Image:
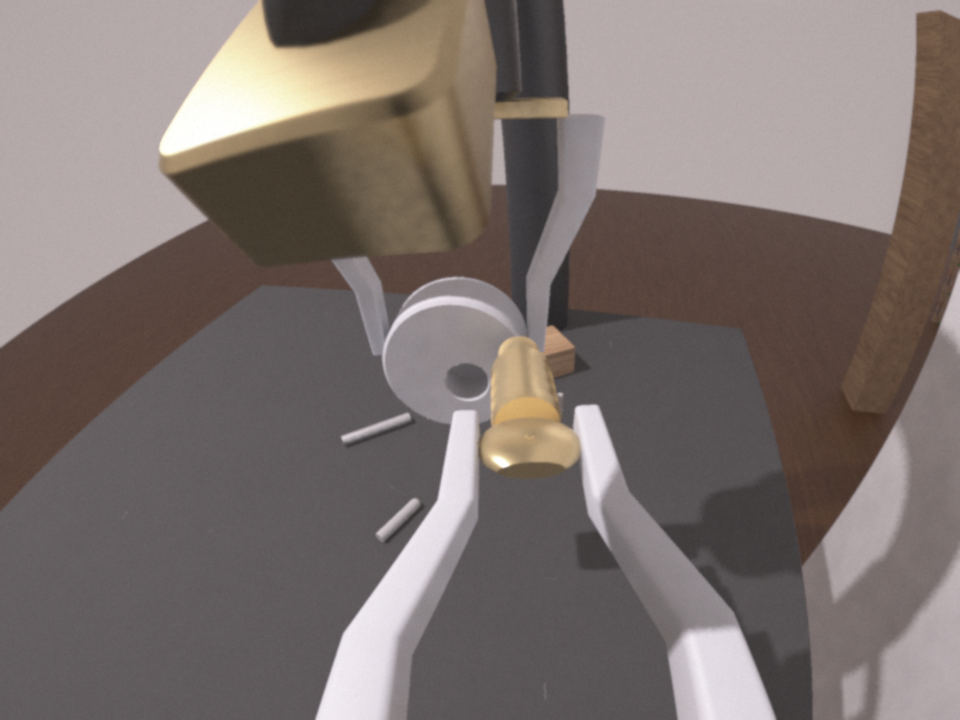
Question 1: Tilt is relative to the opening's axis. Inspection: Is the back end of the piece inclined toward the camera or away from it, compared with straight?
The back end is inclined 5° toward the camera.

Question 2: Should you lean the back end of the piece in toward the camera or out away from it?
away

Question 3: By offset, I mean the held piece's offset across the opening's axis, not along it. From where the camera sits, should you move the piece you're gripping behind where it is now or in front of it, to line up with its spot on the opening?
Behind

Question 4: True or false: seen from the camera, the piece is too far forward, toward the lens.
True

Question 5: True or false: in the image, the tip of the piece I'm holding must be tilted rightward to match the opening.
True

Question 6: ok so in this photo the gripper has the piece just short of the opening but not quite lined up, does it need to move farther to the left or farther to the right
farther to the left

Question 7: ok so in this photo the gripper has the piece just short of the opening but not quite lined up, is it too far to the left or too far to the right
too far to the right

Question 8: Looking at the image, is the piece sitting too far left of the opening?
No
